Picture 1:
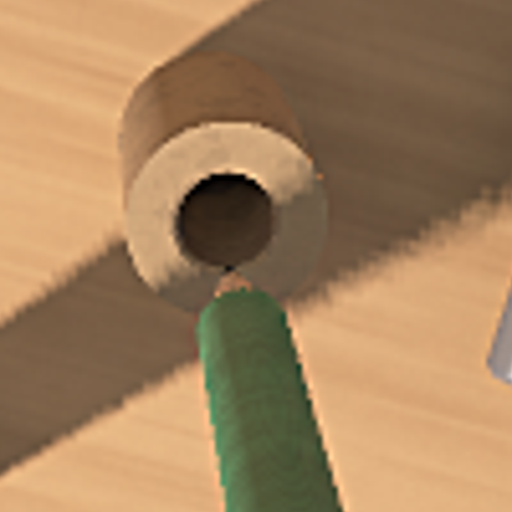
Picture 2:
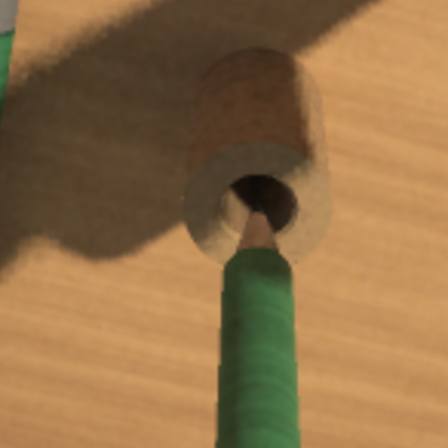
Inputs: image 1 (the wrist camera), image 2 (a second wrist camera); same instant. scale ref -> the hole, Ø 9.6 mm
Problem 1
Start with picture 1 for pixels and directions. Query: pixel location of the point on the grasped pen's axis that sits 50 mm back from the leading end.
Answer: (277, 482)

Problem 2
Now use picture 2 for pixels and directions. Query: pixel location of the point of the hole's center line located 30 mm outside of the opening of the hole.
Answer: (257, 340)

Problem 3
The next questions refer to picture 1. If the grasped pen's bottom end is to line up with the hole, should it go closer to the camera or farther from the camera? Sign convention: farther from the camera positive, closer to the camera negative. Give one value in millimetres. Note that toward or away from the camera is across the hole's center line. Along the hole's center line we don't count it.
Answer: -3

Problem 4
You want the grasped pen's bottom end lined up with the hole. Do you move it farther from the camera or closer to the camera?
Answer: Closer

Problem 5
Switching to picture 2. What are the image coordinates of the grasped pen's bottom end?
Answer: (257, 204)

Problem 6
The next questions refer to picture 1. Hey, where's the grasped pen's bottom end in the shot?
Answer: (229, 270)

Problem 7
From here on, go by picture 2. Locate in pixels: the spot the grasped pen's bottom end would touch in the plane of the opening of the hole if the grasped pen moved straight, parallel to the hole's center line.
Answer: (257, 186)

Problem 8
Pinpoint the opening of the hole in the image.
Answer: (257, 208)

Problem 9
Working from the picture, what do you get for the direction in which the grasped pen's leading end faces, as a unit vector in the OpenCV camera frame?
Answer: [-0.01, -0.42, 0.91]

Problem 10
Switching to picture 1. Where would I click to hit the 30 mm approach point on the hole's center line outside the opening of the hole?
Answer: (251, 326)

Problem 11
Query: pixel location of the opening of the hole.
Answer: (226, 222)

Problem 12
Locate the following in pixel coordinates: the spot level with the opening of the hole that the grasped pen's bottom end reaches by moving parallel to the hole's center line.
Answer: (225, 255)

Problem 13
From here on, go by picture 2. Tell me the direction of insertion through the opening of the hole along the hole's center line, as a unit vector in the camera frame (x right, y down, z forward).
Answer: [-0.01, -0.42, 0.91]

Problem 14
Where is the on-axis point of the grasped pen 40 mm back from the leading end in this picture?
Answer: (257, 396)

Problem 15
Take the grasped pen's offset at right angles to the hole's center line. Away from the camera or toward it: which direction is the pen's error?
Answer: Toward the camera.

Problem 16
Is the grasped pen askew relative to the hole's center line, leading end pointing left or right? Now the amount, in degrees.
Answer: 0.0 degrees
